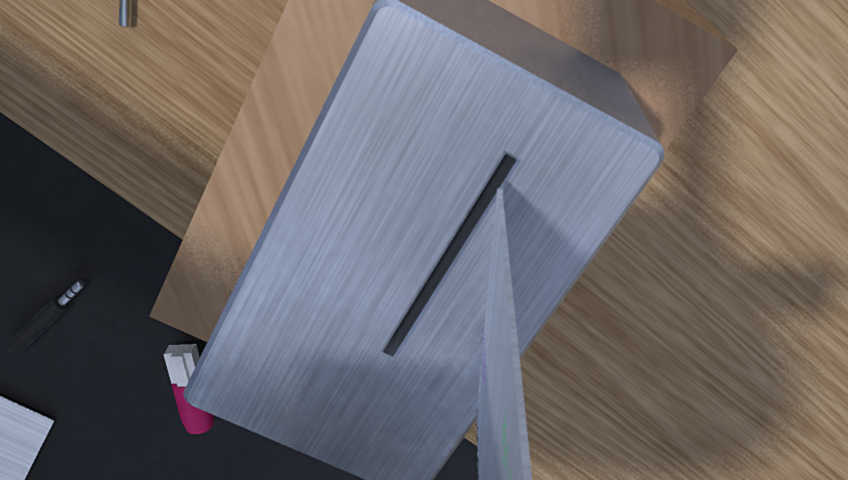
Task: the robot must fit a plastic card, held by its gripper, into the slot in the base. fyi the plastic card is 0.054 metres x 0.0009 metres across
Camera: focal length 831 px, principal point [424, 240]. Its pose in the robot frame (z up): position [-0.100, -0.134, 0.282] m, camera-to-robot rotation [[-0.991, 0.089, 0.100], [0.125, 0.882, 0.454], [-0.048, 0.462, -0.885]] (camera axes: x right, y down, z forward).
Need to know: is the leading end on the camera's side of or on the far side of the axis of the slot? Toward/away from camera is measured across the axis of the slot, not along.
far side
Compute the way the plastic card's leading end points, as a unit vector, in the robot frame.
[0.01, 0.03, -1.00]
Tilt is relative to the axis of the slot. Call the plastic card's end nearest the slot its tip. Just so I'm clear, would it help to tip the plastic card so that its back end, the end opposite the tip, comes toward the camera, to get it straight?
No
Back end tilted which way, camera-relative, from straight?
Toward the camera.
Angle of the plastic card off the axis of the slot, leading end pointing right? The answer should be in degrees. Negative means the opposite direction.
0
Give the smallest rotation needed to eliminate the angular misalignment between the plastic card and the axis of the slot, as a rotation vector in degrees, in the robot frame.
[-2, 0, 0]
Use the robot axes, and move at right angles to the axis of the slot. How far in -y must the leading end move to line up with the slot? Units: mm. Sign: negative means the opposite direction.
6.6
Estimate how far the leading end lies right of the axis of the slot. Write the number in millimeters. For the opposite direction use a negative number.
9.1
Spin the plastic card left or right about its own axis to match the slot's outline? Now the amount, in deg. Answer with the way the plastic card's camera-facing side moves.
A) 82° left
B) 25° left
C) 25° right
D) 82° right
C
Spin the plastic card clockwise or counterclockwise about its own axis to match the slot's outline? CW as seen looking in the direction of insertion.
clockwise
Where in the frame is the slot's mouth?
[445, 263]
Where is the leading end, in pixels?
[488, 307]
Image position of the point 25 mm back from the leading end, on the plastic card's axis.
[491, 377]
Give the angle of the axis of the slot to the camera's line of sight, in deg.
29
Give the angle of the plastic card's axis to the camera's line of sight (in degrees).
30
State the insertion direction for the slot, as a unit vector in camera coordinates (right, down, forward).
[0.05, -0.46, 0.89]
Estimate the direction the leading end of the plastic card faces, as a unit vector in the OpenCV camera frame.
[0.04, -0.44, 0.90]
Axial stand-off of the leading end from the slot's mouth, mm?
8.7 mm
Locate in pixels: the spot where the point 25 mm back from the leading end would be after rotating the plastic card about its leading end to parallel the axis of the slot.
[491, 381]
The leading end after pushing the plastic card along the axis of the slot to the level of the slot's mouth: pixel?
[487, 286]
